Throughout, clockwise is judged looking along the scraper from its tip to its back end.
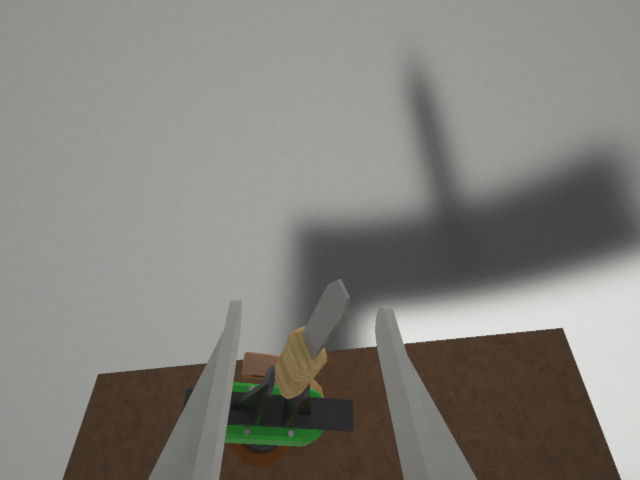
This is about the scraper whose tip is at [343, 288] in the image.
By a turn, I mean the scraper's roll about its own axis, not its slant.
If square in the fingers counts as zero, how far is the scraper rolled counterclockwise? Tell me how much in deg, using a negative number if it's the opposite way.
26
